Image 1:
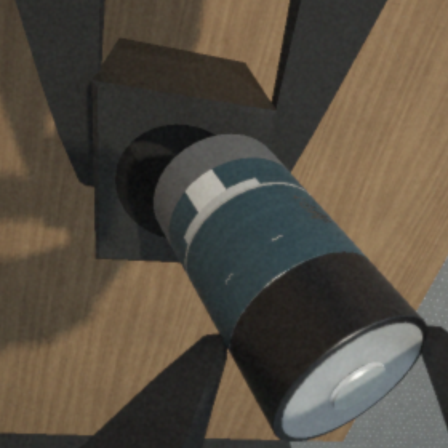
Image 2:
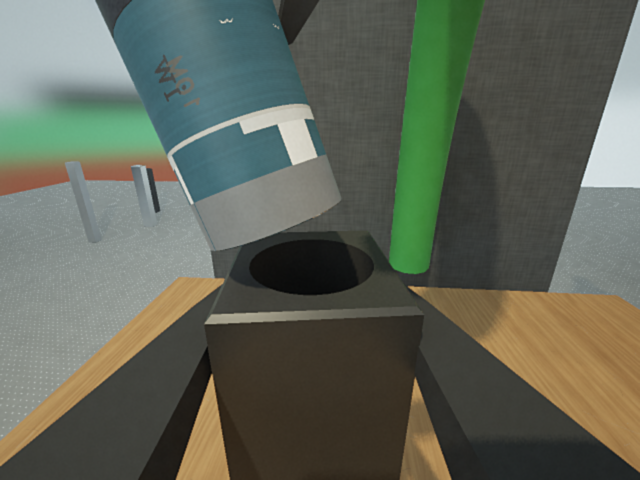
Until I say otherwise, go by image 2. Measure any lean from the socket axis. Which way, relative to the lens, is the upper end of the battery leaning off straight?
Away from the lens

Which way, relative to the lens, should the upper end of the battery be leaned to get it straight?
Toward the lens

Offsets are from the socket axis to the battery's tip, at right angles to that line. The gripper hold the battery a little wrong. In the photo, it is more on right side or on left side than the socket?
Left side

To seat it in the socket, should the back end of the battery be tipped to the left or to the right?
right

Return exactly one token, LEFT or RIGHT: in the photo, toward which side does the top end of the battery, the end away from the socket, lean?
LEFT

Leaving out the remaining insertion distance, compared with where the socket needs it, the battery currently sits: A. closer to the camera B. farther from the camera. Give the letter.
A

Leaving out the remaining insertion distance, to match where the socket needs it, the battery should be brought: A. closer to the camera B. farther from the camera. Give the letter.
B

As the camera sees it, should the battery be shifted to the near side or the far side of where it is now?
the far side
